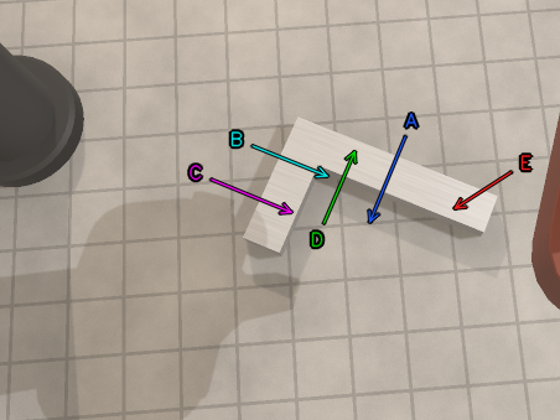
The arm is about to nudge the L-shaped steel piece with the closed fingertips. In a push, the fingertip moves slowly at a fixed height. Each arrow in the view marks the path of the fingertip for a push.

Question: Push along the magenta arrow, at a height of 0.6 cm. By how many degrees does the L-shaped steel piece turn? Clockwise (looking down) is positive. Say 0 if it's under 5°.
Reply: -11
